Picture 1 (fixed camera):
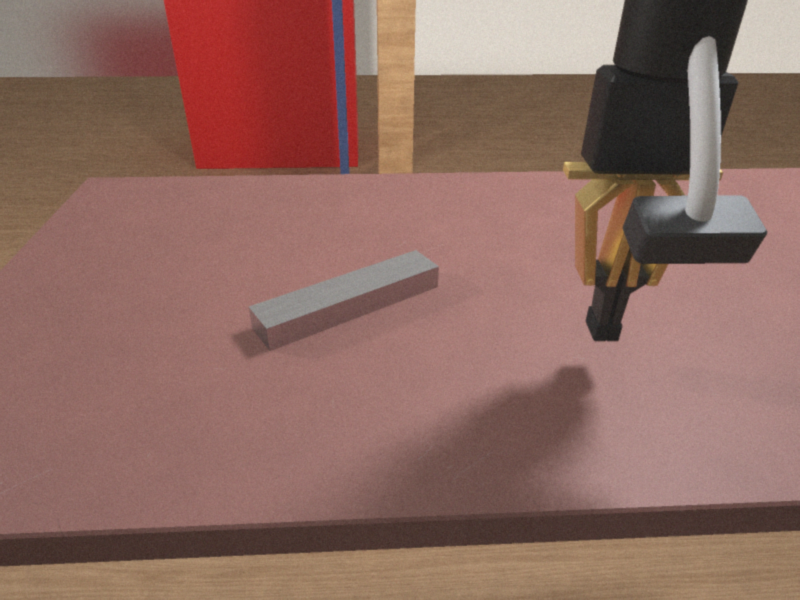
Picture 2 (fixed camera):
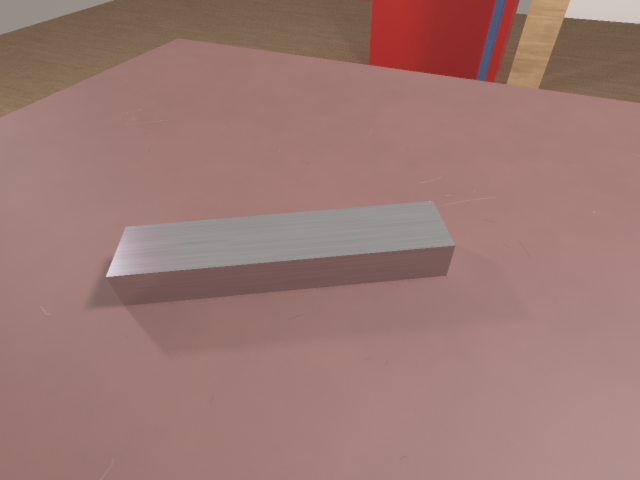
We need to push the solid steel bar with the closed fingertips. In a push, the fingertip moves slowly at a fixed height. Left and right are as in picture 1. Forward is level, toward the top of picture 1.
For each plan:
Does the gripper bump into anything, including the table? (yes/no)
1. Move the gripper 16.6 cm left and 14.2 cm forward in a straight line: no
